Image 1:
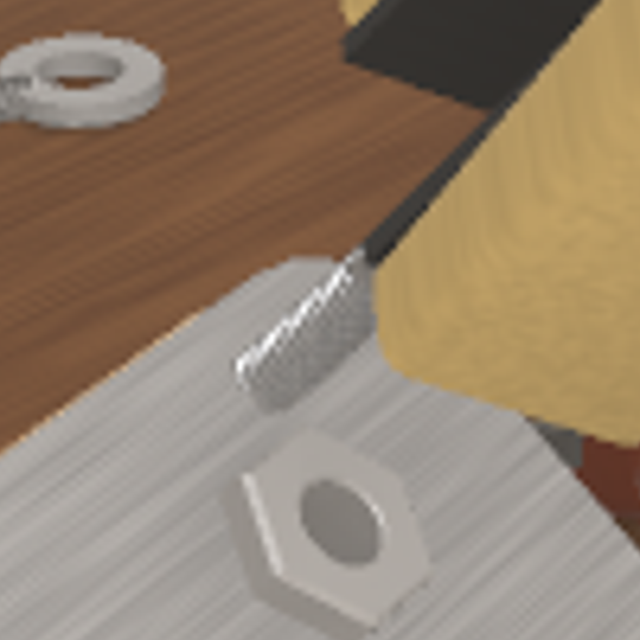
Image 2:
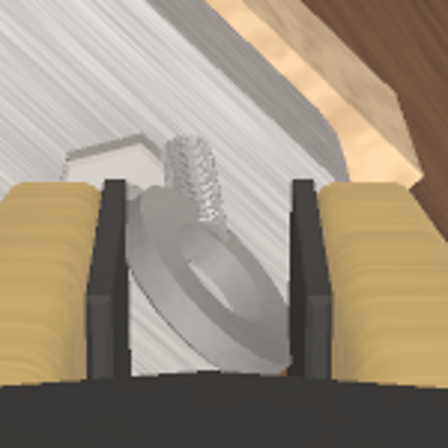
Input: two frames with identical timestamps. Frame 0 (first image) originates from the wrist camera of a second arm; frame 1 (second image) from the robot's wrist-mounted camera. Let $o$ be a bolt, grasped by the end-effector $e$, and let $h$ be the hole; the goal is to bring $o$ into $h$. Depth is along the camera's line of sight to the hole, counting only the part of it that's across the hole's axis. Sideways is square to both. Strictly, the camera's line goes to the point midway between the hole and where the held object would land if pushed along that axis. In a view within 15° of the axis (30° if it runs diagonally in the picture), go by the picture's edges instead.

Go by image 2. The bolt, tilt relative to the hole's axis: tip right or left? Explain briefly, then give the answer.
Tip at [186, 154]
20 mm back along its center line: [213, 308]
If it were straight, that would be at [182, 272]
The difference has a component of 34.1 px right
At about 15.42 px/mm, that's 34.1 / 15.42 = 2.2 mm
Its rear end leans asin(2.2 / 20) = 6° that way, so its tip points left
So: Left
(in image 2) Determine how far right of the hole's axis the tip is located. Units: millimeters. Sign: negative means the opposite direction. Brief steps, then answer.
Tip at [186, 154], hole at [122, 214]
Gap along the axis ≈ 2.5 mm
Pushed straight in, it lands at [187, 142]
Its miss has a component of 58.3 px right
Scale that way ≈ 12.62 px/mm
Offset = 58.3 / 12.62 = 4.6 mm
So: +4.6
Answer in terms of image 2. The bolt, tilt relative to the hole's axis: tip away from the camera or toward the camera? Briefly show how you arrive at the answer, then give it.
If it were straight, the bolt would be seen about 22° from end-on
It's seen about 30° from end-on
Its rear end leans 30 - 22 = 8° away from the camera, so its tip points toward the camera
So: Toward
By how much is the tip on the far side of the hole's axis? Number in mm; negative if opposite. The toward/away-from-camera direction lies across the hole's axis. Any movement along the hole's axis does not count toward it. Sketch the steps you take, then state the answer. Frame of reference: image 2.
Image 2: tip at [186, 154], hole at [122, 214]
Image 1: tip at [261, 384], hole at [343, 521]
Let g be the gap along the axis, d the offset away from image 2's camera, and s the offset to the right in image 2
s ≈ 4.6 mm
In image 2 it looks -5.2 mm out along the axis: 0.42 g + 0.91 d - 0.04 s = -5.2
In image 1 it looks 1.6 mm out along the axis: 0.74 g + 0.41 d + 0.54 s = 1.6
Solving: g = 2.5 mm, d = -6.7 mm
So: -6.7
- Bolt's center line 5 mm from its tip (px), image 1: [323, 328]
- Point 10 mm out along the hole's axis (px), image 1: [451, 422]
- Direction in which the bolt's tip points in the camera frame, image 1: [-0.62, 0.49, 0.62]
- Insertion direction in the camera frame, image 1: [-0.52, 0.43, 0.74]
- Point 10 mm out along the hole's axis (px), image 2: [115, 271]
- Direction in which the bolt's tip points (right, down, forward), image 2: [-0.10, -0.48, 0.87]
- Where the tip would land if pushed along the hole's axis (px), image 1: [235, 409]
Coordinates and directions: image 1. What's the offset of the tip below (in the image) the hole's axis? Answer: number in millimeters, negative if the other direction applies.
-8.1
